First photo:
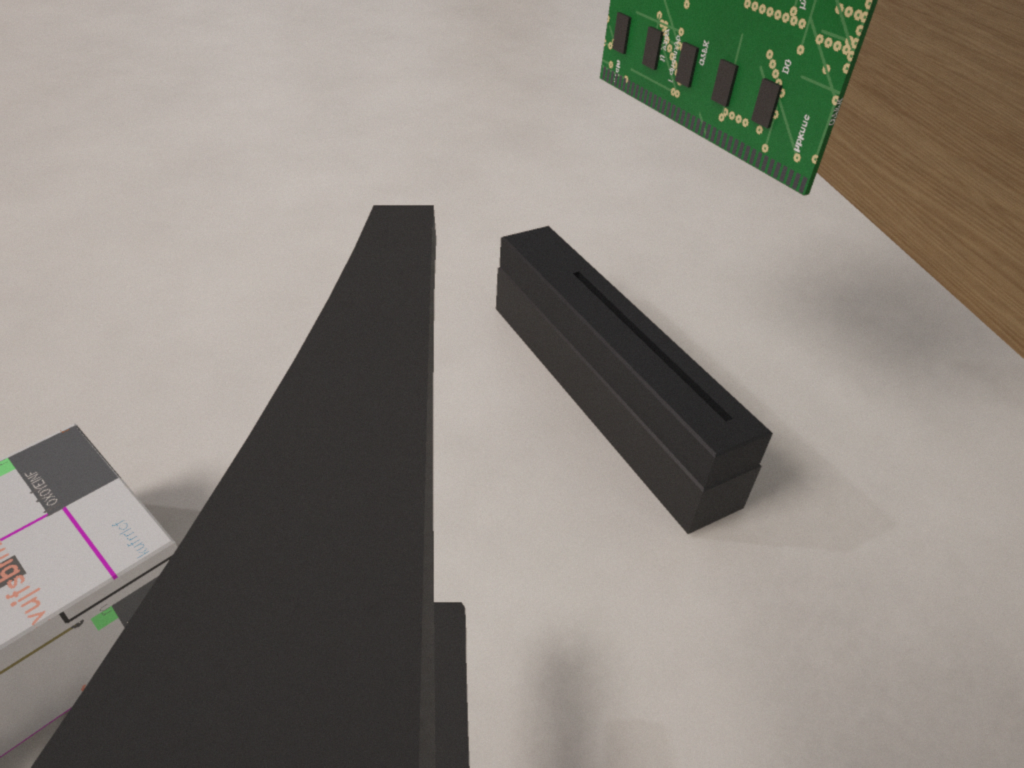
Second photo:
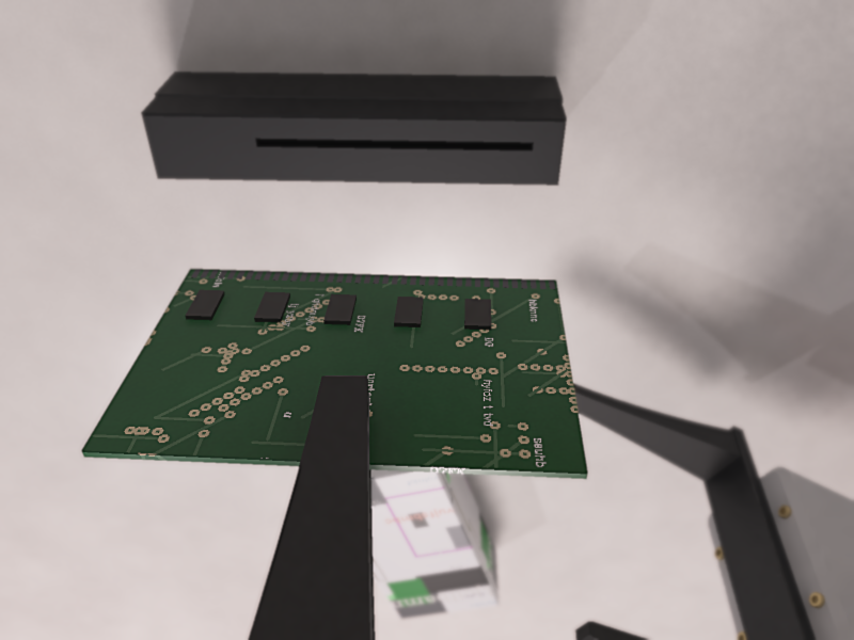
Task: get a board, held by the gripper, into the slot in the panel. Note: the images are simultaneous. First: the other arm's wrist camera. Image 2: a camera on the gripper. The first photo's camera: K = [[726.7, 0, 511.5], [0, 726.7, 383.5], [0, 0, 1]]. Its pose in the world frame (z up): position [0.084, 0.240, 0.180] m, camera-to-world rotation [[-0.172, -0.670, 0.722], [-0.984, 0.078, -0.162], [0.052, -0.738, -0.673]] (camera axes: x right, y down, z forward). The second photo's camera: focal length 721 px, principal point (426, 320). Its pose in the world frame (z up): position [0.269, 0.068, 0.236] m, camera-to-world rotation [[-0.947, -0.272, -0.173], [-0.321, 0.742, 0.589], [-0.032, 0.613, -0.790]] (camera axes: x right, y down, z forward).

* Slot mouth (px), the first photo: (644, 338)
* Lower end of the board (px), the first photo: (689, 128)
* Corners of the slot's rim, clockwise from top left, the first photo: (573, 274), (580, 272), (731, 416), (724, 419)
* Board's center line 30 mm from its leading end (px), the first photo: (718, 0)
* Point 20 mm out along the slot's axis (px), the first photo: (655, 286)
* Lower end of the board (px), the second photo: (371, 276)
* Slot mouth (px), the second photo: (393, 144)
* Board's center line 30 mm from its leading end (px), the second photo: (353, 363)
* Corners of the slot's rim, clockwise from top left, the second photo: (257, 138), (531, 142), (530, 151), (259, 147)
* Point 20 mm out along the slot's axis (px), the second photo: (388, 175)
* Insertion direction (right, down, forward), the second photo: [0.03, -0.61, 0.79]
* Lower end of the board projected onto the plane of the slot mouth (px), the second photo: (393, 145)
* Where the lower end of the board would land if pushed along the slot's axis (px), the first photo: (643, 337)
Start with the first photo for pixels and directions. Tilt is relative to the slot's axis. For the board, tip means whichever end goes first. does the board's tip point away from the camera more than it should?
no
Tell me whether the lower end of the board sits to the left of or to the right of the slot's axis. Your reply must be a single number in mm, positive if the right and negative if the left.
-0.3
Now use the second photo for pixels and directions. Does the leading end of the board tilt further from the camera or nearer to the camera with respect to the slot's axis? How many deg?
Further, 1°
